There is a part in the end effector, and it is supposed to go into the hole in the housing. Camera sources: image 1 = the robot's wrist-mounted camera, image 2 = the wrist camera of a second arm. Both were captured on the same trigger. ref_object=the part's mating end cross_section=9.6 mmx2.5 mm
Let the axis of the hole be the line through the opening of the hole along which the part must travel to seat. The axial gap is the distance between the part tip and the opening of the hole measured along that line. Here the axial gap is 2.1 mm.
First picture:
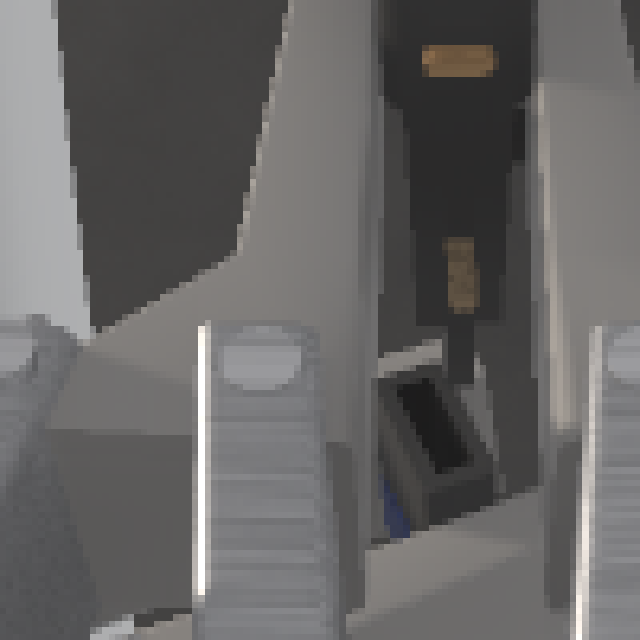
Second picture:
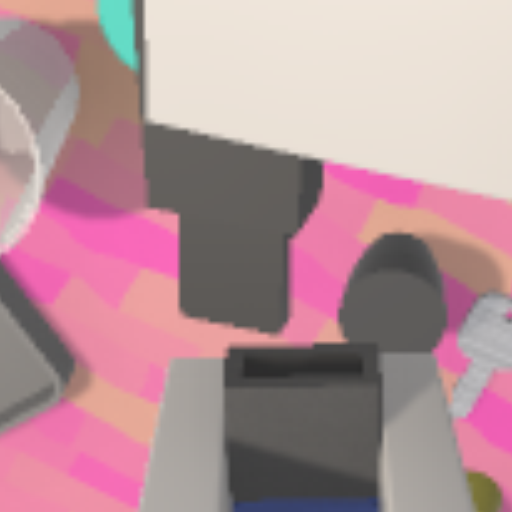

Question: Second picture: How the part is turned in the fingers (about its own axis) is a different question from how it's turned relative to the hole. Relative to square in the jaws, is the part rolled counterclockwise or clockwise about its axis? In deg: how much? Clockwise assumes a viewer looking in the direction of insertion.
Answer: counterclockwise, 3 deg
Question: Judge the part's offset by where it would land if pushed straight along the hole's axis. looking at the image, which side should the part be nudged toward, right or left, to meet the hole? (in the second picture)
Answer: right
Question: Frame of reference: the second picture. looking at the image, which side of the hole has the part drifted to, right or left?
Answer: left
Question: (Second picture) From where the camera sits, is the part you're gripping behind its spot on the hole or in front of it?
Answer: Behind
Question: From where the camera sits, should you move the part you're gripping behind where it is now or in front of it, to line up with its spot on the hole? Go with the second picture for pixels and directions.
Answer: In front
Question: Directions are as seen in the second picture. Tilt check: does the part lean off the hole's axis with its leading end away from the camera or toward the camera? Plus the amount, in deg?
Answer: 0 deg
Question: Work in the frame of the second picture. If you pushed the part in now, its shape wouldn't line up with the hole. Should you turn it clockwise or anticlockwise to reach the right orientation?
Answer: Turn it anticlockwise.
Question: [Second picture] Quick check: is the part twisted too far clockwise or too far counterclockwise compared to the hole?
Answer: clockwise
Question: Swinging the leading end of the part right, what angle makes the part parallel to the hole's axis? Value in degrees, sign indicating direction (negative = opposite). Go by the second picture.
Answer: 3
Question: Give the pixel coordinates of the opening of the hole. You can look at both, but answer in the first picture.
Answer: (433, 424)
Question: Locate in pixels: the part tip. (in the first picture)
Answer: (455, 347)
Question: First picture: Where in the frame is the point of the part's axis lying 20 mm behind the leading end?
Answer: (454, 199)
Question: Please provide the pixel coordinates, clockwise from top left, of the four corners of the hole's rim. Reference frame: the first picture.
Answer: (394, 387), (430, 376), (474, 462), (437, 474)
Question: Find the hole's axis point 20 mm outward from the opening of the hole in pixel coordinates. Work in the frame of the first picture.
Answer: (426, 273)
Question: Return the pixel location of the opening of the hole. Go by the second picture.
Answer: (302, 365)
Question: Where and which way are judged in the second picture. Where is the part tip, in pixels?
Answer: (234, 319)
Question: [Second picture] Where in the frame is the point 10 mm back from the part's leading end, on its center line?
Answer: (235, 222)
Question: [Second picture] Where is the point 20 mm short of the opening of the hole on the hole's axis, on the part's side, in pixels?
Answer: (297, 161)
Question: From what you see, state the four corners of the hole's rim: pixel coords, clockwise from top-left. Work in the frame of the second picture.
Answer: (243, 355), (361, 352), (363, 374), (242, 377)
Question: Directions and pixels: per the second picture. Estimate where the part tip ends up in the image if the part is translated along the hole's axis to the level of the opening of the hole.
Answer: (235, 338)
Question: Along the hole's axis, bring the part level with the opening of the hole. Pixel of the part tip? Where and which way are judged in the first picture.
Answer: (456, 362)
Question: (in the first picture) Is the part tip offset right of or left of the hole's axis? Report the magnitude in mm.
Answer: right, 2.2 mm
